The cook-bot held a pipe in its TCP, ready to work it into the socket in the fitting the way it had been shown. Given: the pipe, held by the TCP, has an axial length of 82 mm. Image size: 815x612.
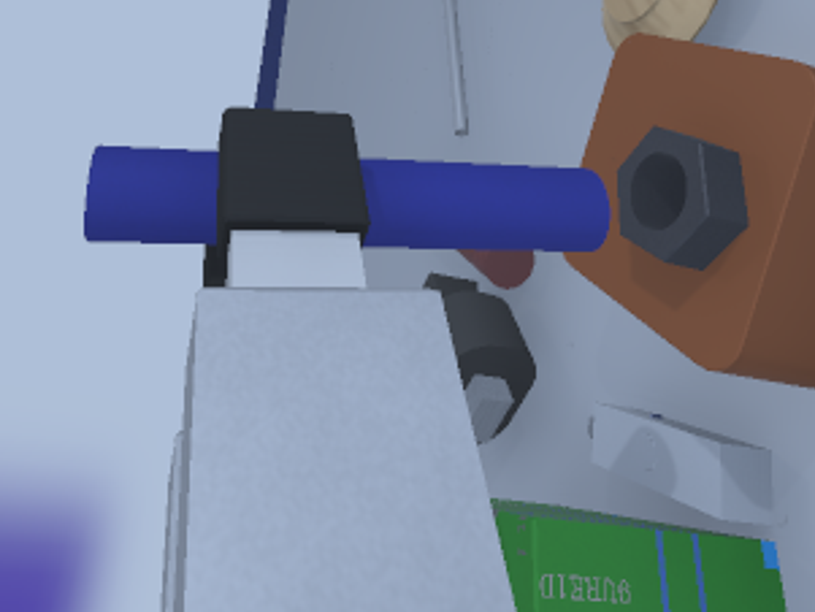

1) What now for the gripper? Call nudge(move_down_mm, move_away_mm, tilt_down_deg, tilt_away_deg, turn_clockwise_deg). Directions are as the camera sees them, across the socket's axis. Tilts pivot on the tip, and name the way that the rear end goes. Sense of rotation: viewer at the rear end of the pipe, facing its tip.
nudge(-6.3, 7.1, -10, -4, 0)
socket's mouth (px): (657, 190)
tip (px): (586, 209)
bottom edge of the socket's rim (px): (650, 229)
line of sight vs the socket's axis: 50°

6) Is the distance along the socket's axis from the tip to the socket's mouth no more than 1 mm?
no
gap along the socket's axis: 0.0198 m
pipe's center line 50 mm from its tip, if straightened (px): (316, 146)
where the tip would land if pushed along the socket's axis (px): (679, 231)
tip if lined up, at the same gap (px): (569, 168)
